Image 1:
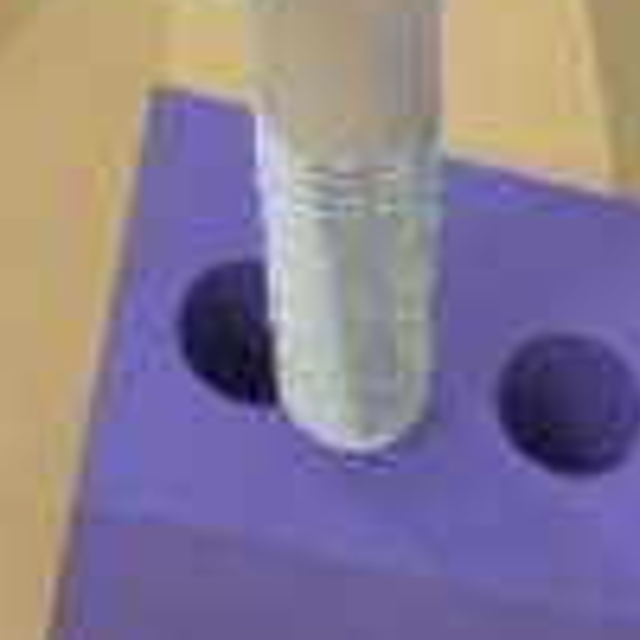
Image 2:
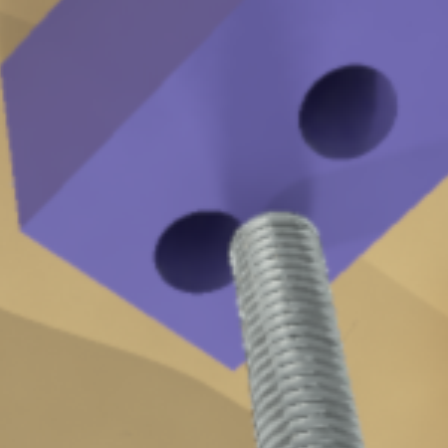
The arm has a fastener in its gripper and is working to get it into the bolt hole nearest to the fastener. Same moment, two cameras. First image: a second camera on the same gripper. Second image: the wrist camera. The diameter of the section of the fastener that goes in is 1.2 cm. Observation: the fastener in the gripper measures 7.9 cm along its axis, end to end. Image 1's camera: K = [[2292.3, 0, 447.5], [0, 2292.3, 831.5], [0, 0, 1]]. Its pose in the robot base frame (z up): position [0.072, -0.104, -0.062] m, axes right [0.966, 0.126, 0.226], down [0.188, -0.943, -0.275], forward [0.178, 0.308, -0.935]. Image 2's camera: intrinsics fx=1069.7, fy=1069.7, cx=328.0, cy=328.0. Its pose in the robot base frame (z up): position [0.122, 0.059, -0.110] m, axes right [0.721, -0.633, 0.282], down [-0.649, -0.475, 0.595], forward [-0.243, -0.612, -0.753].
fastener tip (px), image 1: (354, 385)
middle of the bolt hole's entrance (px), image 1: (257, 332)
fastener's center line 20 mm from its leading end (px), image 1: (351, 251)
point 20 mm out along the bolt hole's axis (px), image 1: (298, 199)
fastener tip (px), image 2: (275, 243)
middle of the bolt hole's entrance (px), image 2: (203, 253)
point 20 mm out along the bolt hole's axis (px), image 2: (236, 345)
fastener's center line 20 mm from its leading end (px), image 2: (295, 357)
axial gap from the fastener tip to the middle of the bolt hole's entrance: 3 mm
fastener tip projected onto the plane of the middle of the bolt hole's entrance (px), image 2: (269, 230)
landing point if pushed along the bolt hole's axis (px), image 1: (346, 404)
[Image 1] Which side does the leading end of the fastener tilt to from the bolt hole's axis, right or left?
right
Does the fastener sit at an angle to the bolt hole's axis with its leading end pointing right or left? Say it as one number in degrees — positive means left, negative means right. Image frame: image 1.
-11
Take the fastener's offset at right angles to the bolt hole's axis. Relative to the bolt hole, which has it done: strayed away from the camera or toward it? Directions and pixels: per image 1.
toward
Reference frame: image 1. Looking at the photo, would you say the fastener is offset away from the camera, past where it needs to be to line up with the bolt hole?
No
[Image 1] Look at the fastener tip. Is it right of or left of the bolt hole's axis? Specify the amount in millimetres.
9 mm right
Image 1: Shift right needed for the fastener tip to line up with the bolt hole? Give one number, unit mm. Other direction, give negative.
-9
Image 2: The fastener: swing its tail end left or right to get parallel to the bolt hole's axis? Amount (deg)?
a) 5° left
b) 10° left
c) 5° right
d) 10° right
d
